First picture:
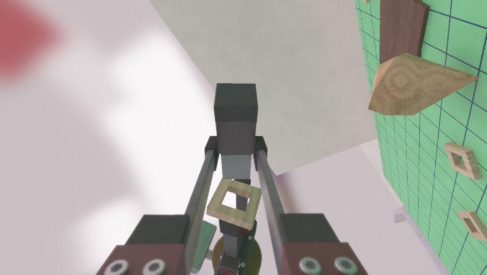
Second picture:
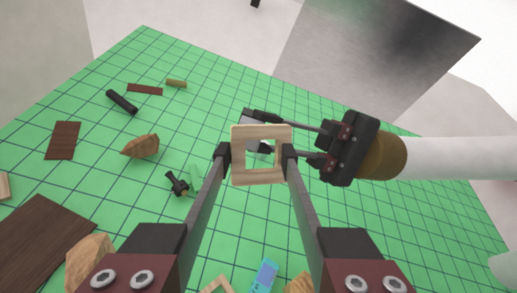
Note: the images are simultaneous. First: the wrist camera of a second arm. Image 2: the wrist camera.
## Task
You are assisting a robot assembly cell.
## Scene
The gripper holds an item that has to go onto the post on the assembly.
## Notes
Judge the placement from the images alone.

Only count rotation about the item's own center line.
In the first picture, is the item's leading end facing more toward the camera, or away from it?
Toward
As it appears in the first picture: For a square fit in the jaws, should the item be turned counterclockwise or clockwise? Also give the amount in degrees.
Counterclockwise, 1°
